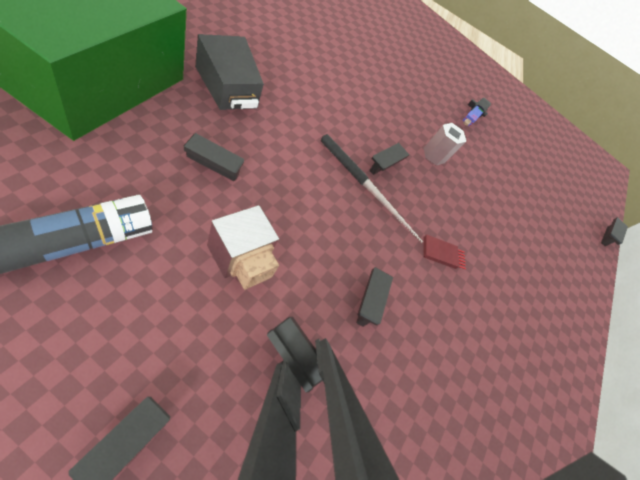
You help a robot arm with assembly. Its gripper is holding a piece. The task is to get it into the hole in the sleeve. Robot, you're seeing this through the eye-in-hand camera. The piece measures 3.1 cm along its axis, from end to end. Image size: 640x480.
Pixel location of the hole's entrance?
x=261, y=277
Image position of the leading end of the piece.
x=280, y=323
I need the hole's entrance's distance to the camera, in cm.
17.5 cm
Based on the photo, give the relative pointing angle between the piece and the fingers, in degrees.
78
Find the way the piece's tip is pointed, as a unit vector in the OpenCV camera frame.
[-0.59, -0.78, 0.19]
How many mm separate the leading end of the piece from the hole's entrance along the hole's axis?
23.6 mm
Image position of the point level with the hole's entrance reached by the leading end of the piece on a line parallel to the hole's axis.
x=255, y=279
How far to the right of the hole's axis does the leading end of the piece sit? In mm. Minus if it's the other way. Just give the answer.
-2.9
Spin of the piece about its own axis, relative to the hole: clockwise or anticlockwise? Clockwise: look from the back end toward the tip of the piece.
anticlockwise
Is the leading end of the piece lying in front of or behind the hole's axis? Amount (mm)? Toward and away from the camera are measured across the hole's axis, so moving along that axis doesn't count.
1.4 mm in front
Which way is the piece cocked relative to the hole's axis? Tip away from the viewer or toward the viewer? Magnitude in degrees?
2 deg toward
